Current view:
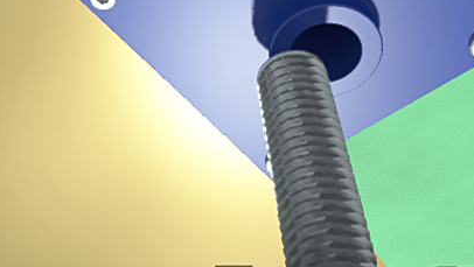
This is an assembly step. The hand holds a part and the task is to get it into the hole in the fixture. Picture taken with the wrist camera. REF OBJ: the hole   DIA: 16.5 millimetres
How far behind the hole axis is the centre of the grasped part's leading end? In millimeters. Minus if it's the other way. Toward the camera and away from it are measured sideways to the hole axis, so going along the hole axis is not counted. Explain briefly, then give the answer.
Tip at (290, 74), hole at (325, 53)
Gap along the axis ≈ 4.9 mm
Pushed straight in, it lands at (289, 62)
Its miss has a component of 1.7 px away from the viewer
Scale that way ≈ 3.59 px/mm
Offset = 1.7 / 3.59 = 0.5 mm
Answer: 0.5
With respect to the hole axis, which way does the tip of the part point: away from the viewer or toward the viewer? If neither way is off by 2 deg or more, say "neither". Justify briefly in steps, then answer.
Tip at (290, 74)
30 mm back along its center line: (312, 177)
If it were straight, that would be at (304, 165)
The difference has a component of 14.8 px away from the viewer
At about 3.8 px/mm, that's 14.8 / 3.8 = 3.9 mm
Its tail end leans asin(3.9 / 30) = 7° that way, so its tip points toward the viewer
Answer: toward
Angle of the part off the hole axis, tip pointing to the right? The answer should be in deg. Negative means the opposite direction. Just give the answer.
-2
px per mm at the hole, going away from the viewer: 3.6
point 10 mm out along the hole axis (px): (331, 79)
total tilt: 8 deg
